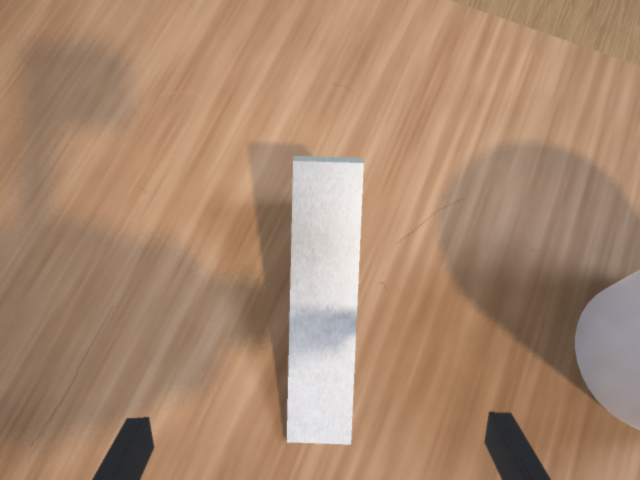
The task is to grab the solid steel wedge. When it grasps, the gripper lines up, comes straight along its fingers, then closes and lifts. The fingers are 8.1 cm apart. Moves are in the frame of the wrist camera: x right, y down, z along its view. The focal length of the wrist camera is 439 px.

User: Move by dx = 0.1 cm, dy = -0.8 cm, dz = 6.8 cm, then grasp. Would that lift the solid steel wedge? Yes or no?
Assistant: Yes

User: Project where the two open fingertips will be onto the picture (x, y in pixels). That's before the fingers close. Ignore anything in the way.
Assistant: (221, 336) and (425, 333)

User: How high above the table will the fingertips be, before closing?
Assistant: 0.8 cm
